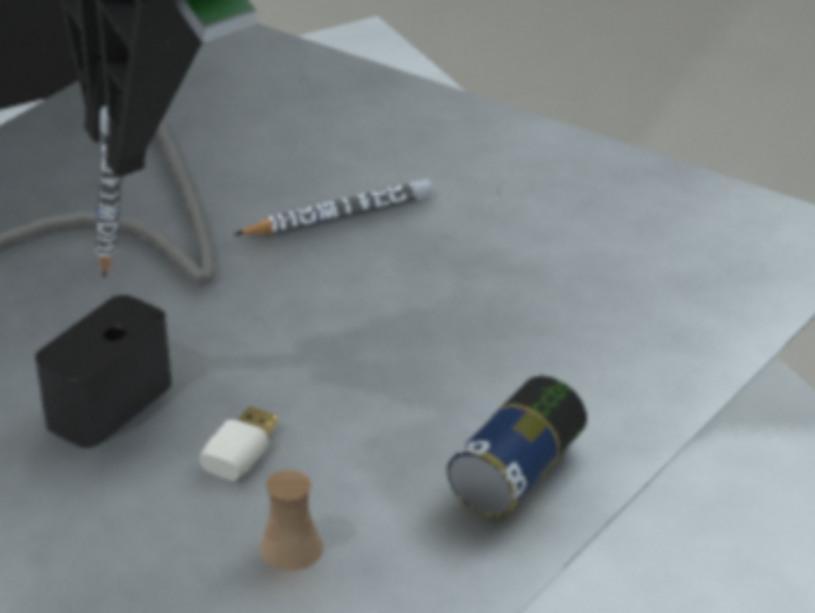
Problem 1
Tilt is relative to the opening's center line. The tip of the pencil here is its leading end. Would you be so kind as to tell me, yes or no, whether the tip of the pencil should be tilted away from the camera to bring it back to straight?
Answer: No
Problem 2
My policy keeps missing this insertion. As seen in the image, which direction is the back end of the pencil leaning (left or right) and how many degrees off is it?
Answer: Right, 5.9 degrees
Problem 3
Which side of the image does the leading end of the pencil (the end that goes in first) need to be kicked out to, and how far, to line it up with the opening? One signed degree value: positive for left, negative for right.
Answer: -5.9°
